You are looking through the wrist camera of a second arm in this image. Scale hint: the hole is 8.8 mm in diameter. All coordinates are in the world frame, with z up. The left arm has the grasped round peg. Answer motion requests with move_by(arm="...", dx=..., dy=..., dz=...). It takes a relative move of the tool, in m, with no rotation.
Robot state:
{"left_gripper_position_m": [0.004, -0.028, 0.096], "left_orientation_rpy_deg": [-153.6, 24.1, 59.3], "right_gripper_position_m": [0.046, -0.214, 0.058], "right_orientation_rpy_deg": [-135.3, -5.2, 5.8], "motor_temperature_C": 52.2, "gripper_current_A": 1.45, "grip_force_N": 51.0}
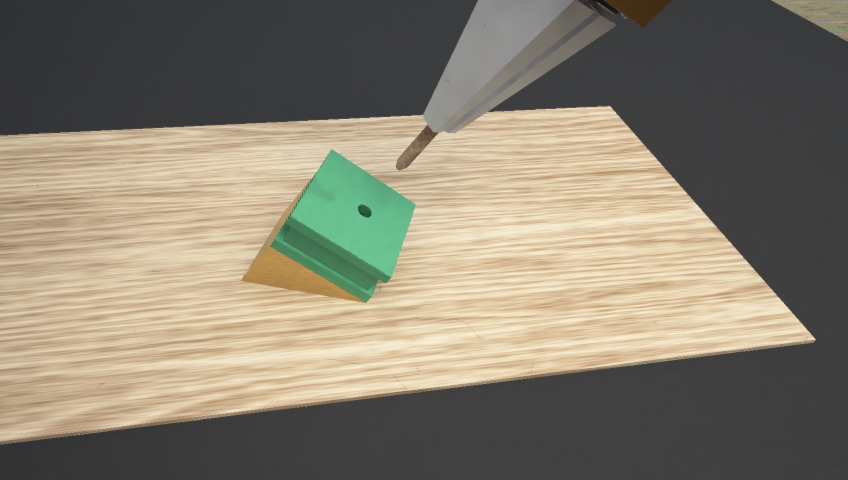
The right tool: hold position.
move_by(arm="right", dx=0.000, dy=0.000, dz=0.000)
